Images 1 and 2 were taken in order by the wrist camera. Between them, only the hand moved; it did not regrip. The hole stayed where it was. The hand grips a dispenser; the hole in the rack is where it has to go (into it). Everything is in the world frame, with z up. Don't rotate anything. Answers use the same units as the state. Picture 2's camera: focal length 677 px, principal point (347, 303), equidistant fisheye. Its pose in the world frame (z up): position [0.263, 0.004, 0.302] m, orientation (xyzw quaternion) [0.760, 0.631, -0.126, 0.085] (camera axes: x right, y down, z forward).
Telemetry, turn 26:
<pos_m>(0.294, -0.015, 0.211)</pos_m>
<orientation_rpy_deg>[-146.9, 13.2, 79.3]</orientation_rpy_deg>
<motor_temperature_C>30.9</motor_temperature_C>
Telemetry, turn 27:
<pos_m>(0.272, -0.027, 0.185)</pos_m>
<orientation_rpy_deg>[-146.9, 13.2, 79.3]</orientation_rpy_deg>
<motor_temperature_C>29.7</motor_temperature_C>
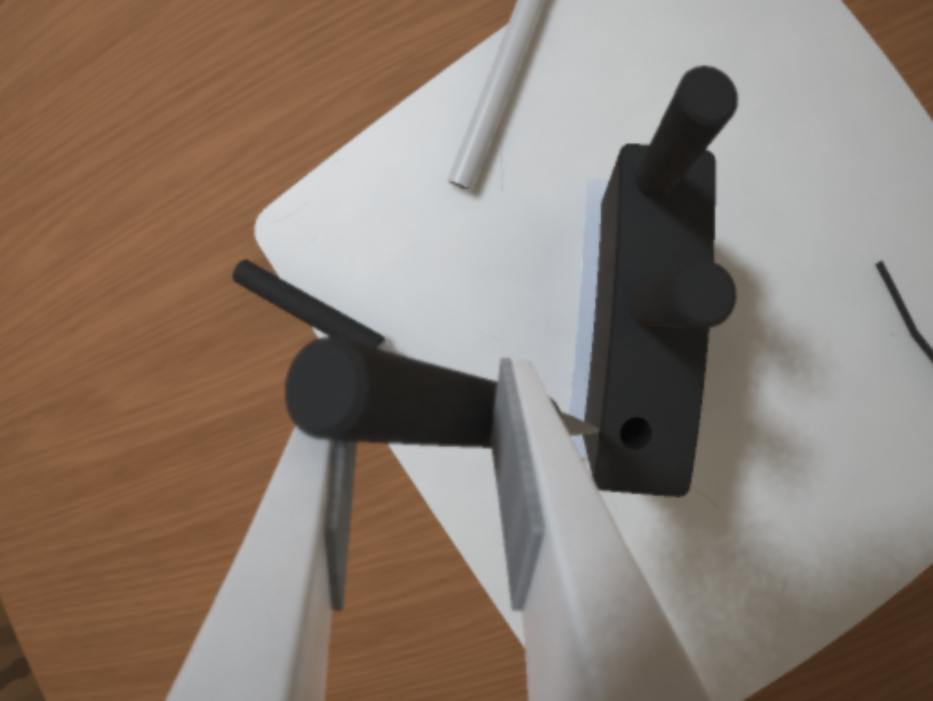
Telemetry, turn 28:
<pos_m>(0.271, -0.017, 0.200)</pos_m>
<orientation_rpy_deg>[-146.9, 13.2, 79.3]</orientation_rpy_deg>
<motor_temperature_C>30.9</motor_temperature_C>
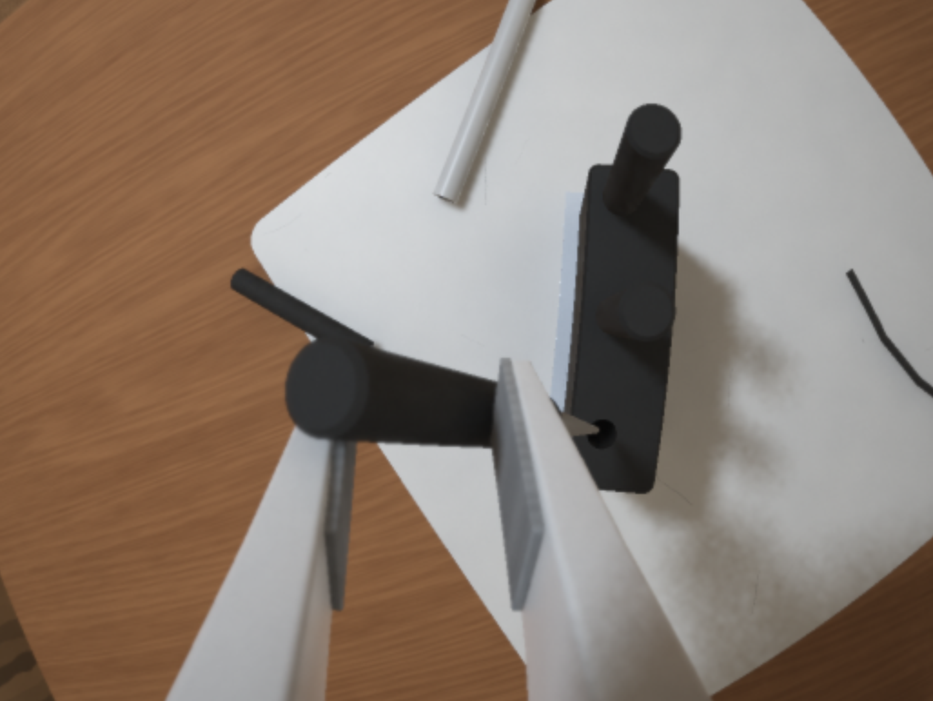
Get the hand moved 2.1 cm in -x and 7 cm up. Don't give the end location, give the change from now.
(-0.021, 0.000, 0.070)

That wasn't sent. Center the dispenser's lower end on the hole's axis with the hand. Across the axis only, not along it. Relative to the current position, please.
(0.005, 0.002, 0.000)

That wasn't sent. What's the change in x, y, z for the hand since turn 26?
(-0.023, -0.002, -0.011)
